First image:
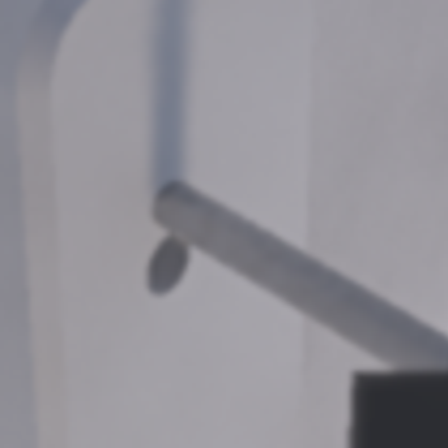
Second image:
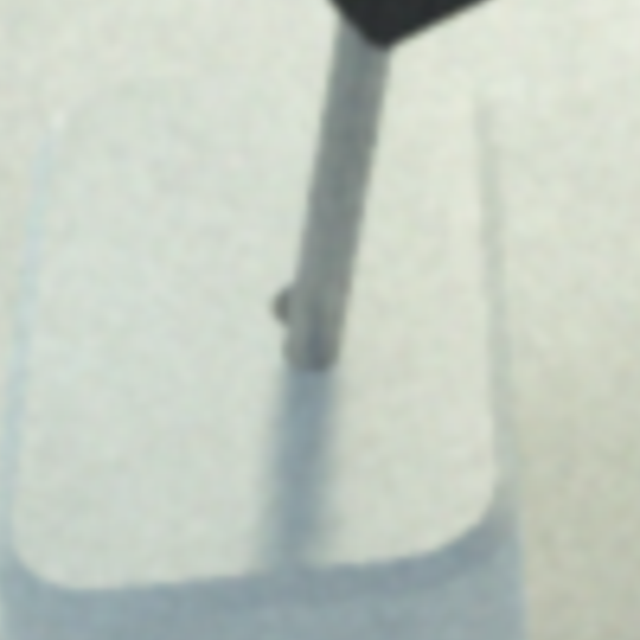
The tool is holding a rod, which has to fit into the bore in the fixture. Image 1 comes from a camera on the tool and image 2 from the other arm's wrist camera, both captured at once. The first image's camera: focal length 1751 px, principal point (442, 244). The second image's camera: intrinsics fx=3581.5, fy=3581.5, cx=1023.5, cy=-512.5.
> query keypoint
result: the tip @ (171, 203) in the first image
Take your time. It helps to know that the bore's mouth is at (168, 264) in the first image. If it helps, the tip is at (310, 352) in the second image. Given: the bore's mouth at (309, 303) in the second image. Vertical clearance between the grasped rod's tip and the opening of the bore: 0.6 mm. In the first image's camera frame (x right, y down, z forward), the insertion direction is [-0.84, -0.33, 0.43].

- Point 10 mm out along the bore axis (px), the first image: (257, 302)
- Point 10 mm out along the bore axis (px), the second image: (300, 202)
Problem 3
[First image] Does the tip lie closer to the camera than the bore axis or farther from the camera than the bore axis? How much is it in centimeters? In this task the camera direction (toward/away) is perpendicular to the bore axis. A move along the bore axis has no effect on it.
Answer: 0.42 cm closer
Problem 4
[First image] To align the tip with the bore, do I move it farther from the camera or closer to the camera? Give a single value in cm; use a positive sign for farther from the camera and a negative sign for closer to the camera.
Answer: 0.42
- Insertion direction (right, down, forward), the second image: [-0.02, 0.89, 0.46]
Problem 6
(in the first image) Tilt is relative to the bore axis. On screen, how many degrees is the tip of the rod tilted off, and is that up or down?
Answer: 6°, up
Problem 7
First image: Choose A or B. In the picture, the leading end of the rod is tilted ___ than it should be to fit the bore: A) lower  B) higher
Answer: B
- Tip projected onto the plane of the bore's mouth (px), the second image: (311, 358)
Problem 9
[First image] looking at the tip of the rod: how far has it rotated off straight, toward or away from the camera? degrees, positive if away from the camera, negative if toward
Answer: +10°
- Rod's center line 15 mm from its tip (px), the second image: (337, 198)
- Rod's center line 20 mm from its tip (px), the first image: (328, 297)
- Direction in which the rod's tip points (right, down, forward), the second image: [-0.22, 0.88, 0.43]
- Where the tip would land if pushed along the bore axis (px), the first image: (166, 201)
